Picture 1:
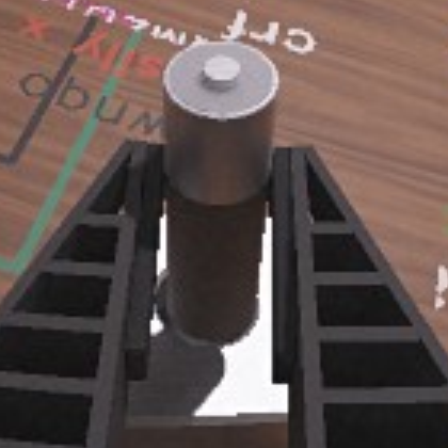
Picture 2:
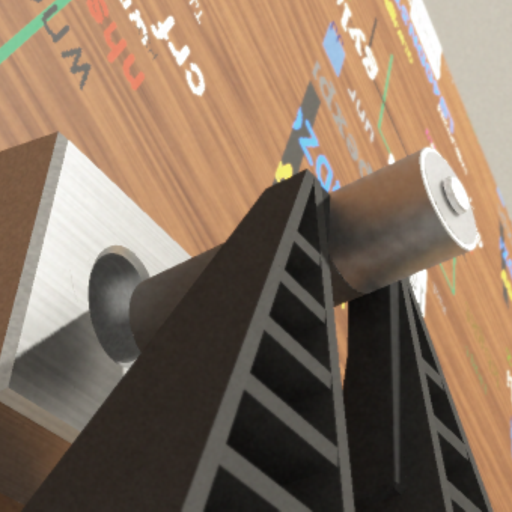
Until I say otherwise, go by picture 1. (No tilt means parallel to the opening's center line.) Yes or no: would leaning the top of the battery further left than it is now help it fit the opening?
no
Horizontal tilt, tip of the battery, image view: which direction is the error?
Right
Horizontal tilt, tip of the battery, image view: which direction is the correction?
Left
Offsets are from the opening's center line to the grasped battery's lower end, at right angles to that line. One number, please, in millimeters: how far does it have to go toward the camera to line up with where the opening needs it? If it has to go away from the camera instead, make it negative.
-6.0 mm
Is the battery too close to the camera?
Yes.
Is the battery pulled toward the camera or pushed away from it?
pulled
